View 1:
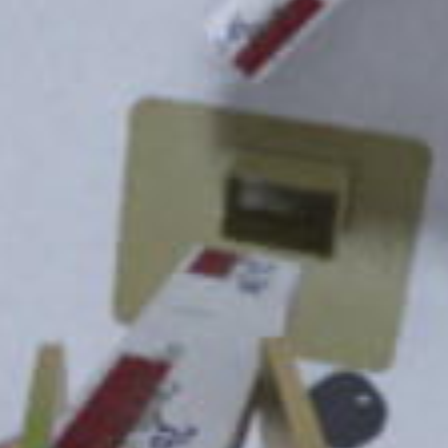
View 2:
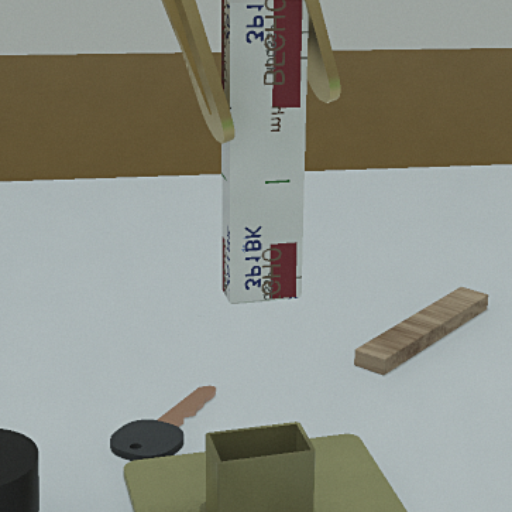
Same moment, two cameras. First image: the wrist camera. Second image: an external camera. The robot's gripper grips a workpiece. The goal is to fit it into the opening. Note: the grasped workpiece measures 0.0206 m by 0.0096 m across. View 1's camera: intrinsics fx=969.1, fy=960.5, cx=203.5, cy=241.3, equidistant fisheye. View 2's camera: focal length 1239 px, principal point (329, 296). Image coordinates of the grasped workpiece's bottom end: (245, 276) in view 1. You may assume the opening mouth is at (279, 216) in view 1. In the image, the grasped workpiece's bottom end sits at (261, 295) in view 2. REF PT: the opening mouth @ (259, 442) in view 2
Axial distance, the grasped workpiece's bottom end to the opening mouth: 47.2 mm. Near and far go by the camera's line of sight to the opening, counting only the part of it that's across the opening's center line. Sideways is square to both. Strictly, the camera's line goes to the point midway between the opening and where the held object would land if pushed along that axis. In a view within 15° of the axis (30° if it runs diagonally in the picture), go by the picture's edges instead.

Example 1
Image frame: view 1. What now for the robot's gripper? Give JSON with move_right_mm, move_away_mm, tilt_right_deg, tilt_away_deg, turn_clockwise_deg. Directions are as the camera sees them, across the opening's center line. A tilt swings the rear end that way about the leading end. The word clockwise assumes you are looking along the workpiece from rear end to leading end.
{"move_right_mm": 0.1, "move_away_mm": -0.1, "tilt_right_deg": 0, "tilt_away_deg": 0, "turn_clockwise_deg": 0}
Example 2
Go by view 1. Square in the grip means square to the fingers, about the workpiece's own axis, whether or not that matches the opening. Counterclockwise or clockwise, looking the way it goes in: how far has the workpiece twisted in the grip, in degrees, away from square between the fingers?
clockwise, 7 degrees
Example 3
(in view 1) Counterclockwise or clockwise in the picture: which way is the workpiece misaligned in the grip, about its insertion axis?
clockwise
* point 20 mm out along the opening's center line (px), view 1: (266, 238)
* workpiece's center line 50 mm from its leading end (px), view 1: (187, 380)
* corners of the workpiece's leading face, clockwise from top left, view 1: (200, 249), (296, 266), (290, 303), (196, 286)
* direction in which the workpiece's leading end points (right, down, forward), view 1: [0.21, -0.27, 0.94]
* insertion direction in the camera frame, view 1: [0.21, -0.27, 0.94]
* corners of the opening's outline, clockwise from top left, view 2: (209, 434), (296, 423), (311, 449), (221, 461)
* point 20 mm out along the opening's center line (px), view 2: (260, 382)
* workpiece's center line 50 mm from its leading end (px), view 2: (263, 123)
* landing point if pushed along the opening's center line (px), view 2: (260, 442)
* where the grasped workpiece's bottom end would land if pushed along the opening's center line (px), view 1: (278, 216)
